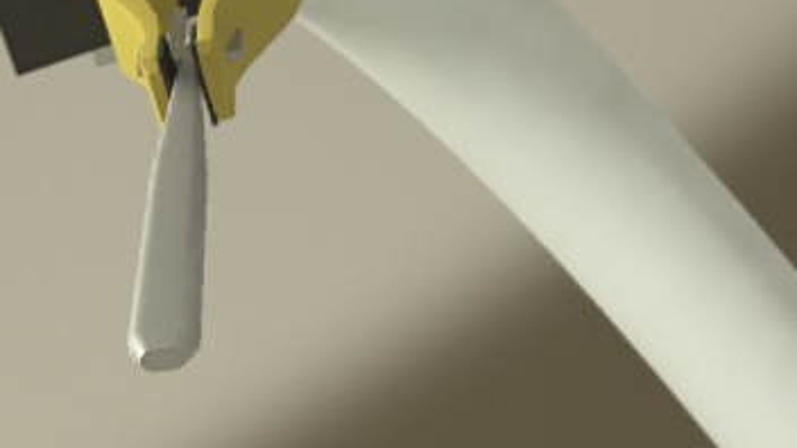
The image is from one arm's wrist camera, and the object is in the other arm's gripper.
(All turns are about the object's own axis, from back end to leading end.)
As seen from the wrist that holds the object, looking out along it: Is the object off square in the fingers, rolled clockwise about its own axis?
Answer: No
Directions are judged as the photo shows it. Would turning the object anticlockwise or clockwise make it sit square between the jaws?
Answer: Anticlockwise
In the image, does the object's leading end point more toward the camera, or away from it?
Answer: Toward
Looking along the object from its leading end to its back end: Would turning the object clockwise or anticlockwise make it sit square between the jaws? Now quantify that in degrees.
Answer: 9 degrees anticlockwise
